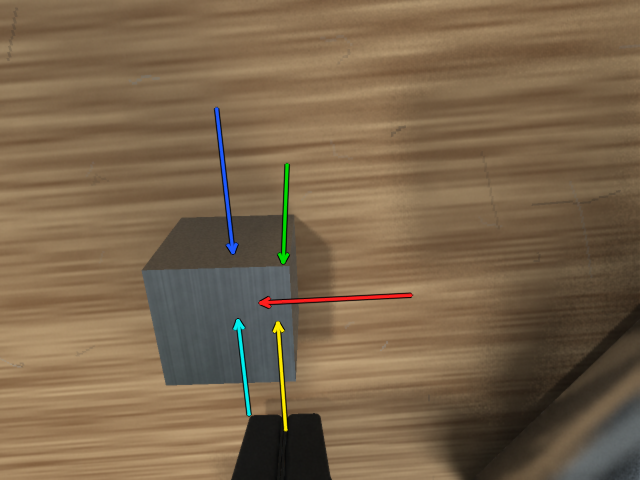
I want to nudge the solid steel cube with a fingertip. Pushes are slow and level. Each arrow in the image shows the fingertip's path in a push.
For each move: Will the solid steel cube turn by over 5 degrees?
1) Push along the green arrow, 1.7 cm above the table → Yes
